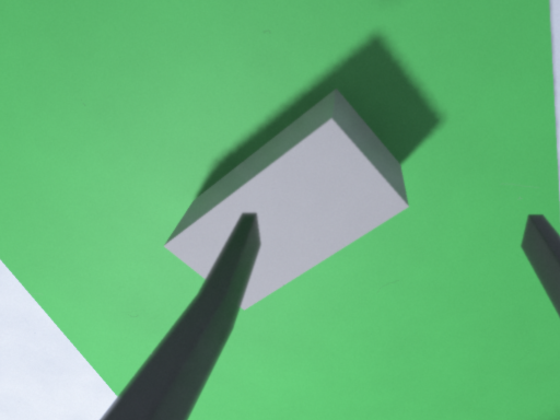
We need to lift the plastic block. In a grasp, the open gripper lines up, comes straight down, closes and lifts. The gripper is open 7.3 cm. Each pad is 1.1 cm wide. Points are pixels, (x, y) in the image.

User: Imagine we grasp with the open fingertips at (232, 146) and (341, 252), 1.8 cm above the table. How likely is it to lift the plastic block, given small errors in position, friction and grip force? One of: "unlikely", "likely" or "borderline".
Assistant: likely
